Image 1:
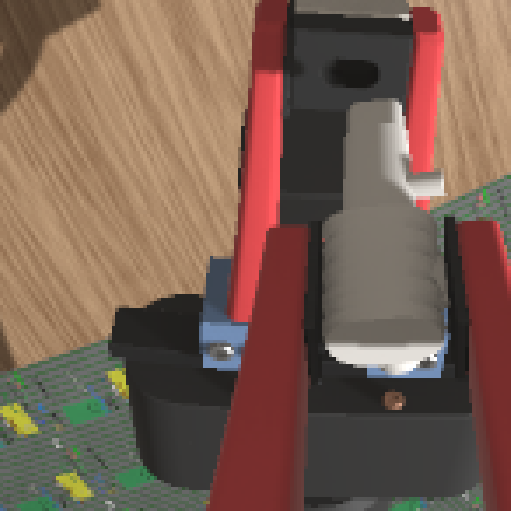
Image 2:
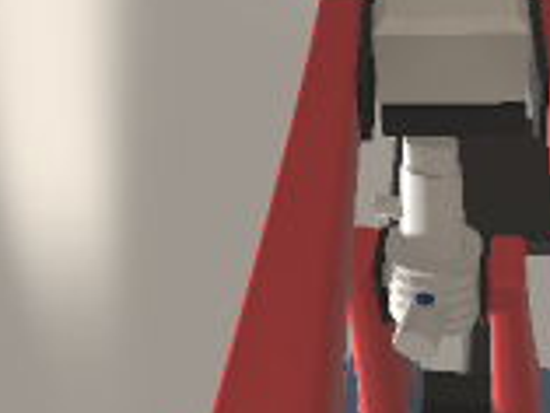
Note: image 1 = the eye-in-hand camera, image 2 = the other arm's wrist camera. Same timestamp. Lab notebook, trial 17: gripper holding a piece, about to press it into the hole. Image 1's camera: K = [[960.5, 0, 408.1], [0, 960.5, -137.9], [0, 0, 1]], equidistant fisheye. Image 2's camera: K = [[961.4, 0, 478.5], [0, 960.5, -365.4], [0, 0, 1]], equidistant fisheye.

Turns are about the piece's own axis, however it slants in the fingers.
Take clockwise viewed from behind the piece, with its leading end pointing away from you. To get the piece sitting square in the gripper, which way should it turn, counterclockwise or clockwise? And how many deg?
7 deg clockwise
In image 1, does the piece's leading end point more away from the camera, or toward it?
Away
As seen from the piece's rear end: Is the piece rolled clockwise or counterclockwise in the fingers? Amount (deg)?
7 deg counterclockwise
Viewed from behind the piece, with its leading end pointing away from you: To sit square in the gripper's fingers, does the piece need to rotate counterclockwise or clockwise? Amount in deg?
7 deg clockwise
